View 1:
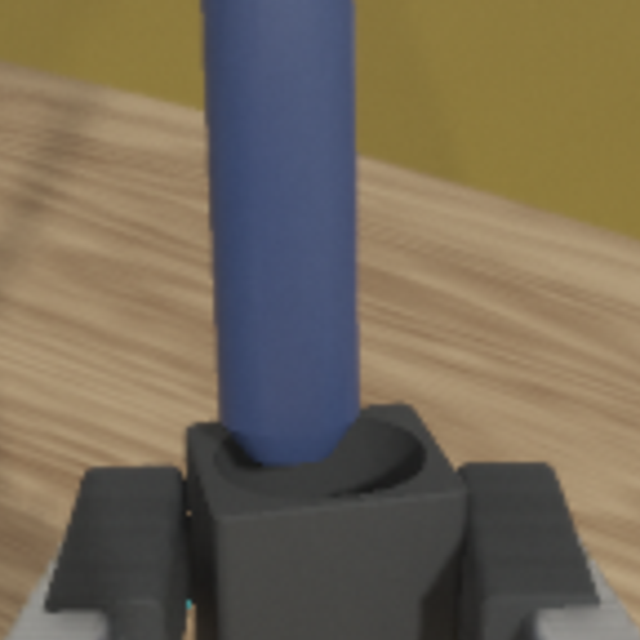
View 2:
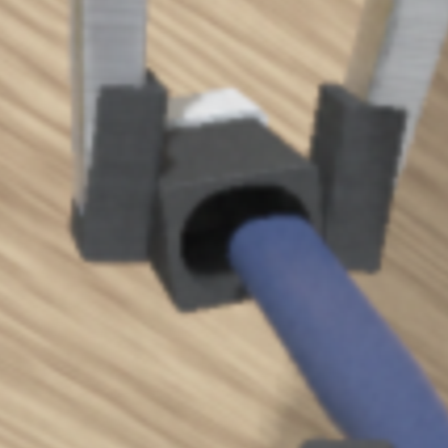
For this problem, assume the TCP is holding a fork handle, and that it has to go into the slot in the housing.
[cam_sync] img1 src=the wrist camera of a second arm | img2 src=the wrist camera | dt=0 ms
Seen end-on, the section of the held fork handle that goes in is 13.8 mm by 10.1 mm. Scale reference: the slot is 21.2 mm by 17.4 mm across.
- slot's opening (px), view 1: [320, 454]
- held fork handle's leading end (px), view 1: [290, 452]
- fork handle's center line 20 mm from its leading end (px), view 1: [284, 254]
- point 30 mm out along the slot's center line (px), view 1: [322, 160]
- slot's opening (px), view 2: [246, 239]
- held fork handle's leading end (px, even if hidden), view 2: [266, 239]
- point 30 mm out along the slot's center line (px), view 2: [300, 302]
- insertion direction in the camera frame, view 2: [-0.33, -0.47, 0.82]
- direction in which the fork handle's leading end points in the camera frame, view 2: [-0.34, -0.55, 0.77]
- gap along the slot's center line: 0.04 cm
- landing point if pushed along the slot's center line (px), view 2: [265, 238]
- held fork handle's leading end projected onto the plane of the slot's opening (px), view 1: [290, 456]

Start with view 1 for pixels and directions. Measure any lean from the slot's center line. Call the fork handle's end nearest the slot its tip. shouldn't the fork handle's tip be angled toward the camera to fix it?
no

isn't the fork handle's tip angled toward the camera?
yes

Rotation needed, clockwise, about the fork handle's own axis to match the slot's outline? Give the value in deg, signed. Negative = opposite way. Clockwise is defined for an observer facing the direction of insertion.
-2

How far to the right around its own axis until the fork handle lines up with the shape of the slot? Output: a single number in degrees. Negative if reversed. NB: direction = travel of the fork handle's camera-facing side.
2

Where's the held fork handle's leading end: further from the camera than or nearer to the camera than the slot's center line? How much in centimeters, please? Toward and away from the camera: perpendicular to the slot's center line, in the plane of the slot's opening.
0.03 cm nearer
